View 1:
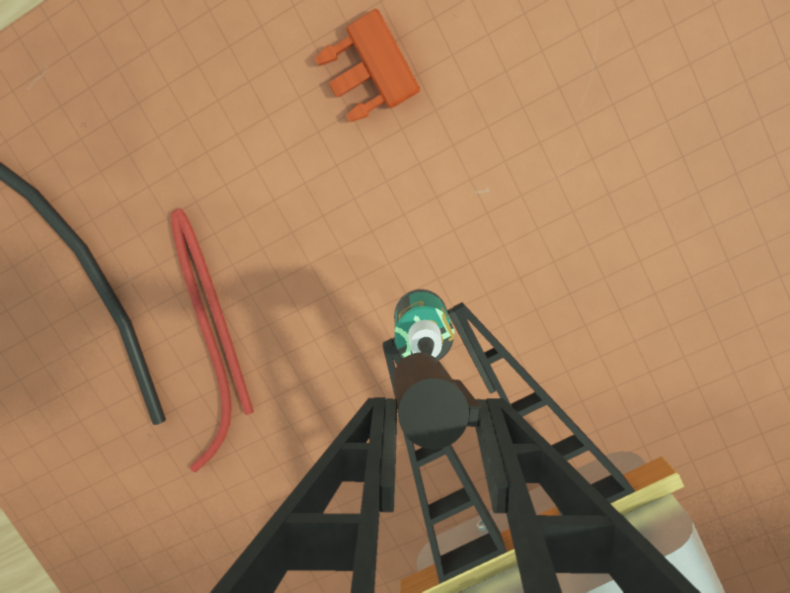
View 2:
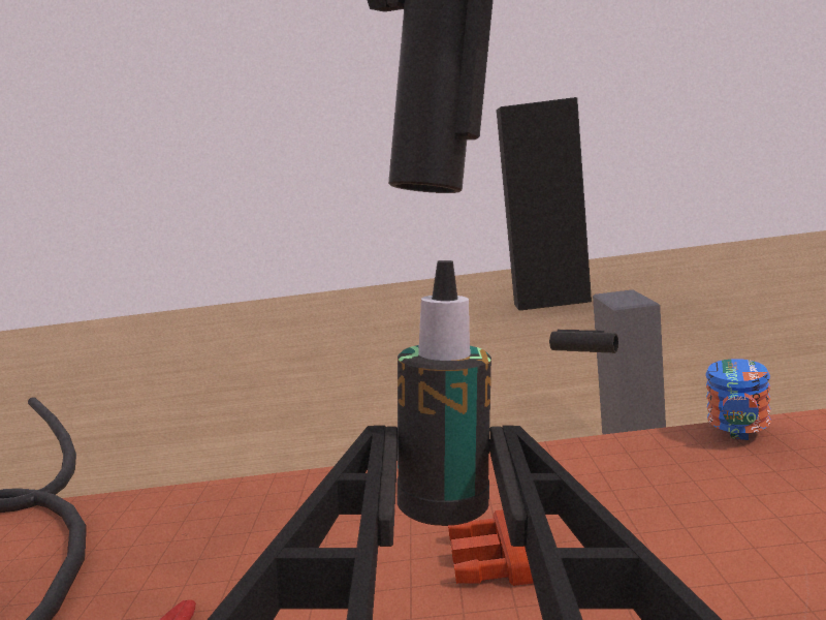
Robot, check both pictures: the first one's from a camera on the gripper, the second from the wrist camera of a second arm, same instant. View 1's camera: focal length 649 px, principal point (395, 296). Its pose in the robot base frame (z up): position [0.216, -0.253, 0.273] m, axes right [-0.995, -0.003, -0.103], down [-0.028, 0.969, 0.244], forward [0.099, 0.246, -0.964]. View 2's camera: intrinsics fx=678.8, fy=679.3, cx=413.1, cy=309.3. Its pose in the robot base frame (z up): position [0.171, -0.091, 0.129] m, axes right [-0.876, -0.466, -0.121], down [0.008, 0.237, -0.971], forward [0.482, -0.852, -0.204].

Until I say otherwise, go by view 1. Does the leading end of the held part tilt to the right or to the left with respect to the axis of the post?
Left
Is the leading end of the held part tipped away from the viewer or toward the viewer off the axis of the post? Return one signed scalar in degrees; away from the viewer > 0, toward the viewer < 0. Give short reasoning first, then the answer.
If it were straight, the held part would be seen about 18° from end-on
It's seen about 9° from end-on
Its tail end leans 18 - 9 = 9° toward the viewer, so its leading end points away from the viewer
So: +9
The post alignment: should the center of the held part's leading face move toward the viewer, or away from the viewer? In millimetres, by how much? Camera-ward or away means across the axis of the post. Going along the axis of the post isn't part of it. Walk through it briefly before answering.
View 1: leading end at (419, 378), post at (427, 351)
View 2: leading end at (425, 188), post at (445, 261)
Let g be the gap along the axis, d the offset away from view 1's camera, and s the offset to the right in view 1
s ≈ -2.8 mm
In view 1 it looks 6.0 mm out along the axis: 0.26 g + 0.96 d + 0.03 s = 6.0
In view 2 it looks 12.4 mm out along the axis: 0.99 g - 0.12 d - 0.03 s = 12.4
Solving: g = 12.8 mm, d = 2.9 mm
So: Toward, 2.9 mm
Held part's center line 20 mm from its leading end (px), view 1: (425, 392)
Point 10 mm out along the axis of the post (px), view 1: (429, 362)
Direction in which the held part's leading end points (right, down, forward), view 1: [-0.02, -0.03, 1.00]
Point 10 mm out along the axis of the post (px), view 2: (445, 204)
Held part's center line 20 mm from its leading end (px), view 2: (436, 69)
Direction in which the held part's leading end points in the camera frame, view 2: [-0.09, 0.99, 0.07]
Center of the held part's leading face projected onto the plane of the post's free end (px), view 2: (424, 262)
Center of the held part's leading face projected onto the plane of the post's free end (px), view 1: (418, 363)
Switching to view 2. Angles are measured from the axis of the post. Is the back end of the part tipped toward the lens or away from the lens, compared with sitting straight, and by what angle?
Away from the lens, 7°
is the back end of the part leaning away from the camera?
yes
